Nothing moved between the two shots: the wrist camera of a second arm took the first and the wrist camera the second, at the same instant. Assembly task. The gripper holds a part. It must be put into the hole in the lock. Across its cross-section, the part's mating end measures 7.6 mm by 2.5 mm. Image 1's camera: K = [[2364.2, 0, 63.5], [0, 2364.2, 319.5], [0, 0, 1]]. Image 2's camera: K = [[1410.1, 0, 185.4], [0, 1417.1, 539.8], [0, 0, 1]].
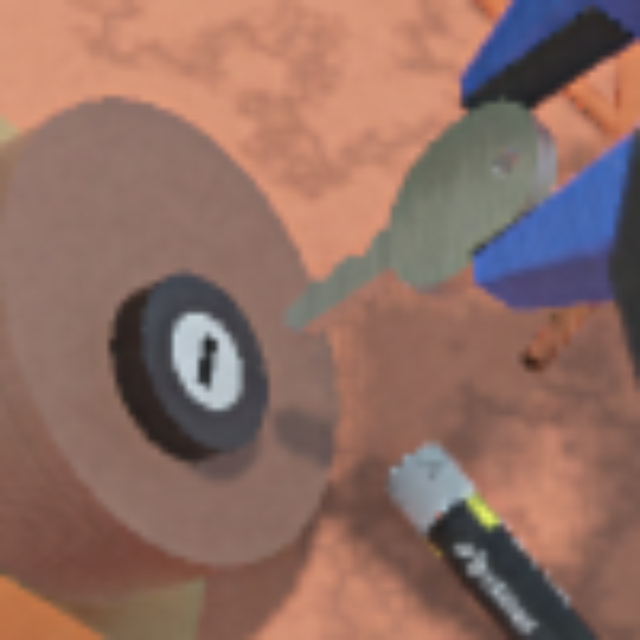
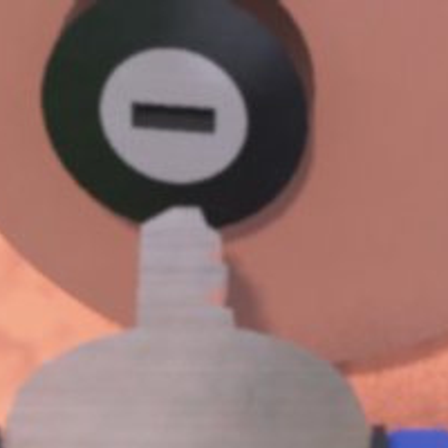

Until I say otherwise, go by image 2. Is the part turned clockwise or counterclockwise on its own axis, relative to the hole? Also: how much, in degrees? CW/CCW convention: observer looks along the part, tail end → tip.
0 degrees
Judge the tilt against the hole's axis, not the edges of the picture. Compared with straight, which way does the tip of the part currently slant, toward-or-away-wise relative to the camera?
Away from the camera
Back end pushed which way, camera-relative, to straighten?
Away from the camera.
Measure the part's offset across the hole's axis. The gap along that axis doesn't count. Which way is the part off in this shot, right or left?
It's off to the right.
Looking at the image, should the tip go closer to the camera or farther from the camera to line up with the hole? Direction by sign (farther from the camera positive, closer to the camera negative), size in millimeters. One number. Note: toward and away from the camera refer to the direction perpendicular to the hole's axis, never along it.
-1.4
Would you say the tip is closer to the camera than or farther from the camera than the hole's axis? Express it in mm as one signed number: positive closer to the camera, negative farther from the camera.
-1.4
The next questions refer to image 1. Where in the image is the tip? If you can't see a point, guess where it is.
(291, 322)
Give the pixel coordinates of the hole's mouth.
(206, 361)
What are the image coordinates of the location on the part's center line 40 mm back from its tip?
(517, 166)
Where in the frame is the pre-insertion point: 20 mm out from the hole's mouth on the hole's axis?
(320, 315)
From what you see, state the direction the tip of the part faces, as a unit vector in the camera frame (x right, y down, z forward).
[-0.64, 0.48, 0.61]
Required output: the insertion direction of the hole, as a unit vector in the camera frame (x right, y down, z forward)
[-0.70, 0.30, 0.65]
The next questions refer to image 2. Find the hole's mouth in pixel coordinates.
(173, 117)
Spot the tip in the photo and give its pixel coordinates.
(185, 221)
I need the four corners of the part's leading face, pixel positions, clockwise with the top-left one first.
(172, 208), (199, 208), (198, 233), (172, 233)
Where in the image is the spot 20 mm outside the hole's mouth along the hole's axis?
(134, 246)
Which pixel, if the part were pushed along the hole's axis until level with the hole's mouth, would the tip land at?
(207, 142)
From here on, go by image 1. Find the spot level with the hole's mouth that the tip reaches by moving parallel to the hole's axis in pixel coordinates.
(221, 350)
